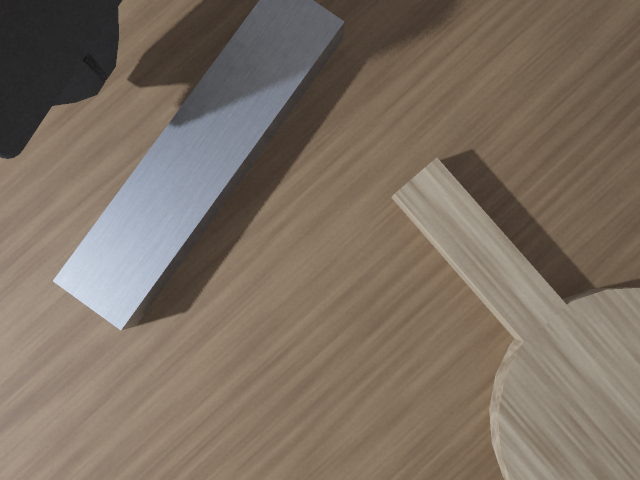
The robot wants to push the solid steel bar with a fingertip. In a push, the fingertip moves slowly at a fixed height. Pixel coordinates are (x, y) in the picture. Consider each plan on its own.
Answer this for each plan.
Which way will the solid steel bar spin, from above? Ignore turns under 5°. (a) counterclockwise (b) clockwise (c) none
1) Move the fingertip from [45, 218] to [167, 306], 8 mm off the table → a
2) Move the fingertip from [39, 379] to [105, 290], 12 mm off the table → c
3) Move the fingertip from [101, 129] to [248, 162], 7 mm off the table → c
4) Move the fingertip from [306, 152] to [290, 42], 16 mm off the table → a
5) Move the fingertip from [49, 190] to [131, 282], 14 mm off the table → a
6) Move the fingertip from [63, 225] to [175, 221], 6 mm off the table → a
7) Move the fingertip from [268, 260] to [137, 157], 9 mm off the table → b
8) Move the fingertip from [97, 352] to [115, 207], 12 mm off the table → b
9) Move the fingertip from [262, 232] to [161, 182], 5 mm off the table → b
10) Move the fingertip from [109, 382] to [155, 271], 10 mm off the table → c
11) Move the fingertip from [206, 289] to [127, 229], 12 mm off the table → b
